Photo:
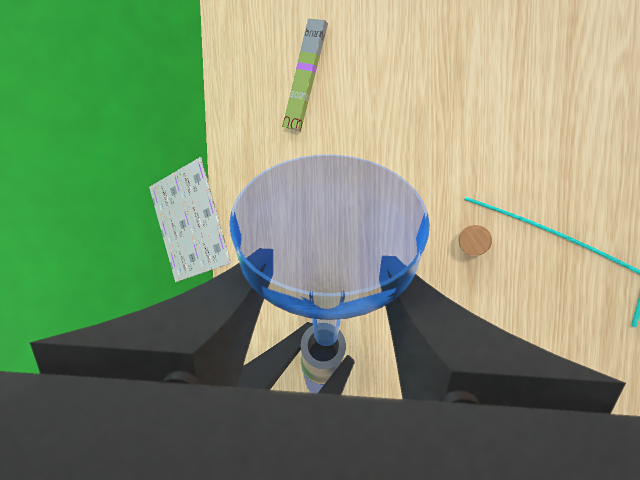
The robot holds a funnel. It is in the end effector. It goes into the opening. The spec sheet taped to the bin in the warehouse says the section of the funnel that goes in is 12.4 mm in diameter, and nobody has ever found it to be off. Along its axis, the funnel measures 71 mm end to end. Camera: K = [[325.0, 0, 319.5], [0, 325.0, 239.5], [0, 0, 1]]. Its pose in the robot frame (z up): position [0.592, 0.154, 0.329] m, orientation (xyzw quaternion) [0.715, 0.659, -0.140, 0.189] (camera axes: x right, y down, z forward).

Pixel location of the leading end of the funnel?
(326, 334)
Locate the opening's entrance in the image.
(323, 345)
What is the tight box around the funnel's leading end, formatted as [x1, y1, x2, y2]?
[314, 323, 337, 346]
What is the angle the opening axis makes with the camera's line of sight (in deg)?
12
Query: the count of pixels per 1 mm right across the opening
2.3
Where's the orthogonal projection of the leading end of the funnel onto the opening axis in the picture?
(323, 340)
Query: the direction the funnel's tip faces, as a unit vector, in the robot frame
[0.69, -0.38, -0.62]
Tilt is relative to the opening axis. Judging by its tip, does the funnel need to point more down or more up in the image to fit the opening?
up
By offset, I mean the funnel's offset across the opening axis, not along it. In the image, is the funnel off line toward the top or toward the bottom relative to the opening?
Toward the top
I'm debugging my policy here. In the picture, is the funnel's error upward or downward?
Upward
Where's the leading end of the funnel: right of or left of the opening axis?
right
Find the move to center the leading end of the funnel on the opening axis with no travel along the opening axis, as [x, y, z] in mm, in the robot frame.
[1.9, -0.5, 1.8]
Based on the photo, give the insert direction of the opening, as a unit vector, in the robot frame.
[0.54, -0.43, -0.72]
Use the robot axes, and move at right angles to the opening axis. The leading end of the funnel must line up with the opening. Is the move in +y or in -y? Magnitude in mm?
0.5 mm -y
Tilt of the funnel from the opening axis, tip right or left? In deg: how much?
1 degree right
